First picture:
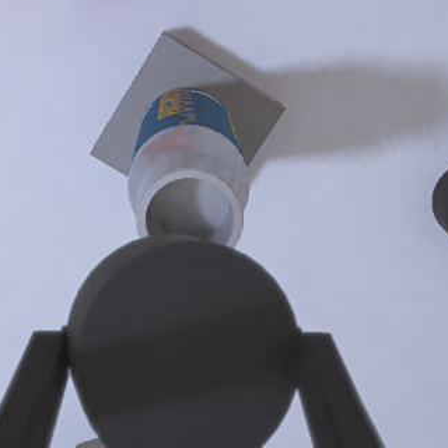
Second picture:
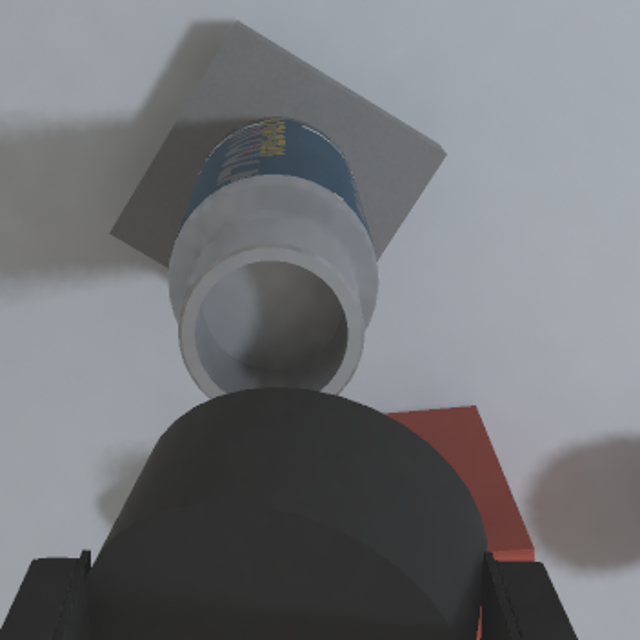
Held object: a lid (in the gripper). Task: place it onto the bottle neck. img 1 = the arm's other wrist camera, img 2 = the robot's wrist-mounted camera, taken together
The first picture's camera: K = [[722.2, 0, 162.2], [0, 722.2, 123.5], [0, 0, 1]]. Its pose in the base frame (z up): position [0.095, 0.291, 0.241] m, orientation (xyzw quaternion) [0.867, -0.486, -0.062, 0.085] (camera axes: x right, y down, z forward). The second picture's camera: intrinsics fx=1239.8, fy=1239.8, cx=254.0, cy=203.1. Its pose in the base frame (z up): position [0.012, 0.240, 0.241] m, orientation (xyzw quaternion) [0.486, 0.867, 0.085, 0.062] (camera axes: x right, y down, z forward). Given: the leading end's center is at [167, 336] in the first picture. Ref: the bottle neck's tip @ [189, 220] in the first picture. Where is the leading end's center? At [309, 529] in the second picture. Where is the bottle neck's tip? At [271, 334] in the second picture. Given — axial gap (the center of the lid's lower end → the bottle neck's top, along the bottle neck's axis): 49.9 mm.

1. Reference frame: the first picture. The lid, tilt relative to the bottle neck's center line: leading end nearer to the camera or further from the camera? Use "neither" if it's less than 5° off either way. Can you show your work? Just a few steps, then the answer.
Leading end at [167, 336]
10 mm back along its center line: [184, 352]
If it were straight, that would be at [166, 374]
The difference has a component of 19.9 px nearer to the camera
At about 7.05 px/mm, that's 19.9 / 7.05 = 2.8 mm
Its back end leans asin(2.8 / 10) = 16° that way, so its leading end points further from the camera
So: Further
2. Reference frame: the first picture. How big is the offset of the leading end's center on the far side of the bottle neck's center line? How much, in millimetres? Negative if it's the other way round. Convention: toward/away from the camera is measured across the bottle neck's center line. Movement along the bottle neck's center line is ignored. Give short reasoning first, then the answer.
The first picture: leading end at [167, 336], bottle neck at [189, 220]
The second picture: leading end at [309, 529], bottle neck at [271, 334]
Let g be the gap along the axis, d the offset away from the first picture's camera, and s the offset to the right in the first picture
s ≈ -3.7 mm
In the first picture it looks 16.2 mm out along the axis: 0.34 g + 0.94 d + 0.03 s = 16.2
In the second picture it looks 15.7 mm out along the axis: 0.31 g - 0.95 d + 0.04 s = 15.7
Solving: g = 49.5 mm, d = -0.5 mm
So: -0.5
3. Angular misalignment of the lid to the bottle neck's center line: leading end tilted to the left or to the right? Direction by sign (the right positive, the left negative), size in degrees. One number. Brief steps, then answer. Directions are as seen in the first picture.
Leading end at [167, 336]
10 mm back along its center line: [184, 352]
If it were straight, that would be at [166, 374]
The difference has a component of 18.7 px to the right
At about 7.76 px/mm, that's 18.7 / 7.76 = 2.4 mm
Its back end leans asin(2.4 / 10) = 14° that way, so its leading end points to the left
So: -14
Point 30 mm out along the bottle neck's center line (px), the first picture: [191, 280]
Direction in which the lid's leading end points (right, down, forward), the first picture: [-0.22, 0.08, 0.97]
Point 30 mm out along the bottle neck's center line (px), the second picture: [267, 430]
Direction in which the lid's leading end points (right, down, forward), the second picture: [0.26, -0.47, 0.84]
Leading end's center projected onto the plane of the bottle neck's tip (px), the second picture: [302, 338]
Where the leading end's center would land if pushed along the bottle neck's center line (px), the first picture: [171, 218]
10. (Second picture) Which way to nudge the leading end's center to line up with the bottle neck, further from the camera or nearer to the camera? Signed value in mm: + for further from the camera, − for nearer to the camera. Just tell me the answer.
-0.4
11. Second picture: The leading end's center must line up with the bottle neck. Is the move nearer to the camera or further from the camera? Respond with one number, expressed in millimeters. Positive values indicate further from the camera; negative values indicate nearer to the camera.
-0.4
